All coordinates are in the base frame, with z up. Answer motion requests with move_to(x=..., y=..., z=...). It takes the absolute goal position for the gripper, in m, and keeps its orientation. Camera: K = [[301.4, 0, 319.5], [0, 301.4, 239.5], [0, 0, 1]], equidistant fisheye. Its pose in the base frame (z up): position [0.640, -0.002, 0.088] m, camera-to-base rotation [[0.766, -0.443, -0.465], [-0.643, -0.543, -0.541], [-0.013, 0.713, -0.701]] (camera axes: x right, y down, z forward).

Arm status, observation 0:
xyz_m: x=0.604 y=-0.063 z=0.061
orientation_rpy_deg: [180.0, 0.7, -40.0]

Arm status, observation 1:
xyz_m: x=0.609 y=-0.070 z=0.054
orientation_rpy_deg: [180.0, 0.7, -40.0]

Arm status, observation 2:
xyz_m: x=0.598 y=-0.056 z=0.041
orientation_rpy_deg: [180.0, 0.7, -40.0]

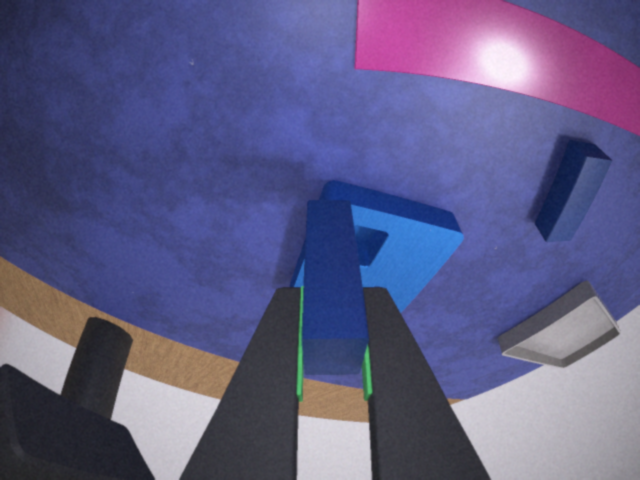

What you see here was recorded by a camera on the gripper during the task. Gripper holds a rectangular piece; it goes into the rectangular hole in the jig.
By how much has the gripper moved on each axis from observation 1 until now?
x=-0.011 y=0.014 z=-0.013
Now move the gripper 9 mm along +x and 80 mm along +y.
move_to(x=0.607, y=0.024, z=0.041)
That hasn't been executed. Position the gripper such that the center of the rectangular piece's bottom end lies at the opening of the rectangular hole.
move_to(x=0.595, y=-0.082, z=0.032)
